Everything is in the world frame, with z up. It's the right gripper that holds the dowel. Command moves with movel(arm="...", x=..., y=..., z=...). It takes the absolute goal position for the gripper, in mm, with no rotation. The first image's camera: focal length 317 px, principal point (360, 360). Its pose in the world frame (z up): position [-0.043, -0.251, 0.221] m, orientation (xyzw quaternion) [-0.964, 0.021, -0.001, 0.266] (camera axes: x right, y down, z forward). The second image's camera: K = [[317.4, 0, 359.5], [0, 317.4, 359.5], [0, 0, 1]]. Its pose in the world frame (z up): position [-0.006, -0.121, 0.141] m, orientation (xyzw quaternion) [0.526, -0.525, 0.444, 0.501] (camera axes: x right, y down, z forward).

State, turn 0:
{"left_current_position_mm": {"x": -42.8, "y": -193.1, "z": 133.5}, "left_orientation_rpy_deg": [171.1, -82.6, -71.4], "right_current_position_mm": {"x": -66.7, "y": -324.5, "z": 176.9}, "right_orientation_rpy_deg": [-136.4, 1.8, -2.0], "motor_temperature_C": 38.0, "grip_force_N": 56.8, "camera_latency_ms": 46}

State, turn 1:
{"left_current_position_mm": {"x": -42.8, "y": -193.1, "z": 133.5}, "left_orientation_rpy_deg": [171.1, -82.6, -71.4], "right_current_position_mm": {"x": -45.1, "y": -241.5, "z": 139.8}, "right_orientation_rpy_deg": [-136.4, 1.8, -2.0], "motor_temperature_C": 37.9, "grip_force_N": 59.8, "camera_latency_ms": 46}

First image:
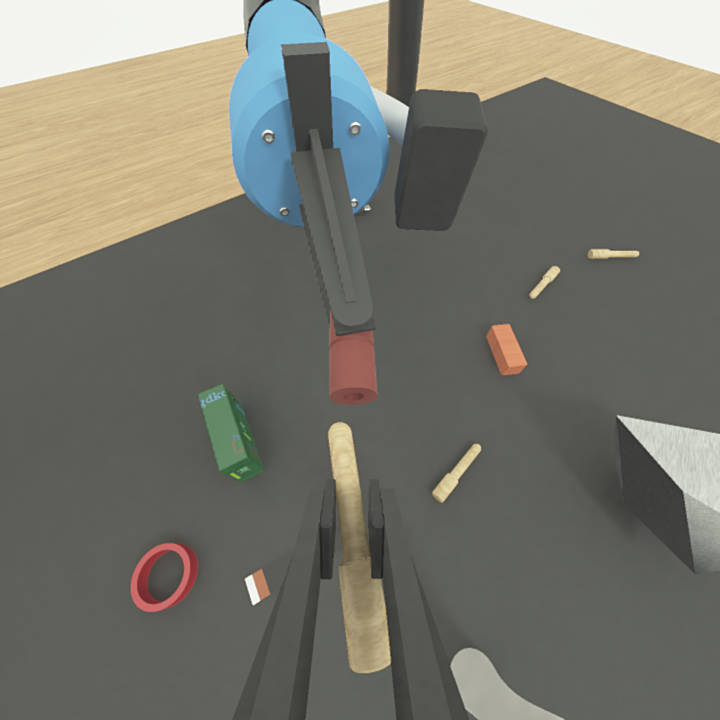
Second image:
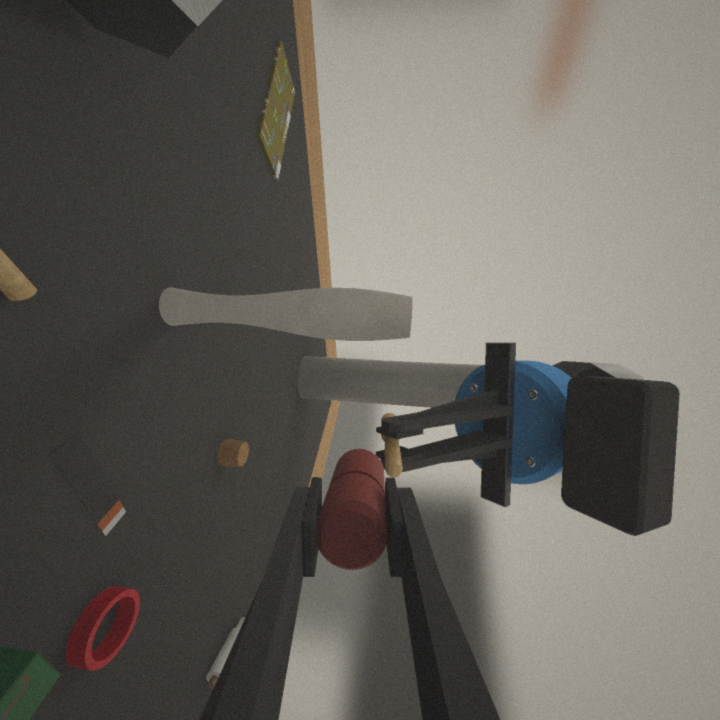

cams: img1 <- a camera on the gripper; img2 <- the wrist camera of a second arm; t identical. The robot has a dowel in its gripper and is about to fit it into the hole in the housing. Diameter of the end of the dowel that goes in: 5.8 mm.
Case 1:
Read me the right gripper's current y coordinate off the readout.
-241.5 mm
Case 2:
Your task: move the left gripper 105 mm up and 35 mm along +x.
movel(arm="left", x=-7.8, y=-193.1, z=238.5)
